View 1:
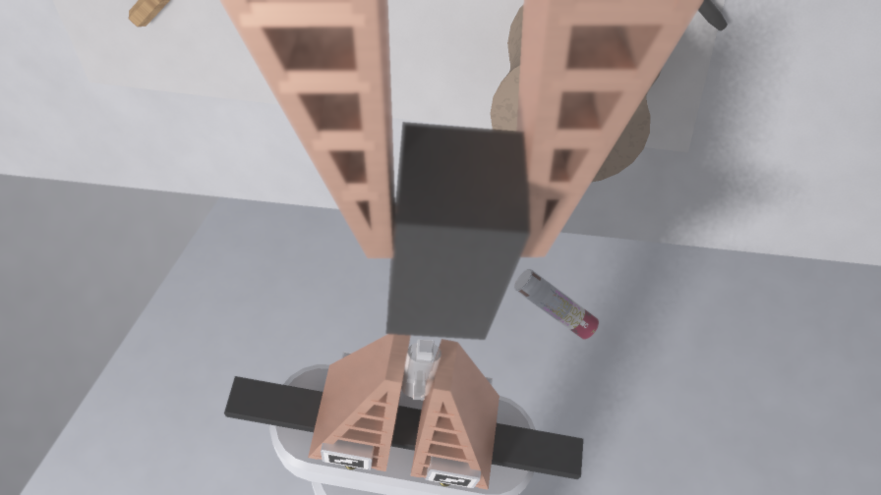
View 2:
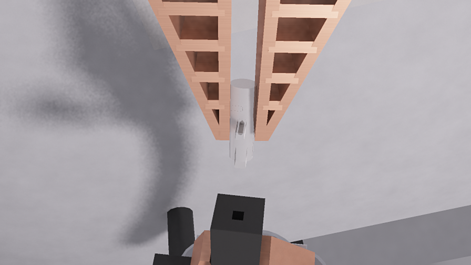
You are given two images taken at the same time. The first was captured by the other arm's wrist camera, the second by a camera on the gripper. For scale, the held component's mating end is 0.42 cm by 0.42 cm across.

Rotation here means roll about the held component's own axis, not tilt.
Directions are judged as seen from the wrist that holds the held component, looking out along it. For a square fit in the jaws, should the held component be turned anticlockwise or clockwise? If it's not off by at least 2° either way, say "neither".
Anticlockwise
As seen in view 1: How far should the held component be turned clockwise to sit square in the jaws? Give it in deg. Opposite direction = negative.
7
